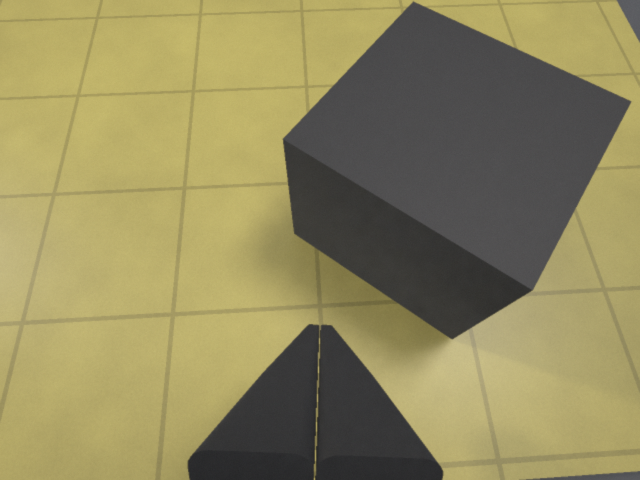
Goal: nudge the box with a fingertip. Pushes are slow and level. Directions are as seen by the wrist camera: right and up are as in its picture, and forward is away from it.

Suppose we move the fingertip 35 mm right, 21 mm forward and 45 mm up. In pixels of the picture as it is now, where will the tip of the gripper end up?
(425, 188)

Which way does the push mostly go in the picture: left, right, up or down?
up

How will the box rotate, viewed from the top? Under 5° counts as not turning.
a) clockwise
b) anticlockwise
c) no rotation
c
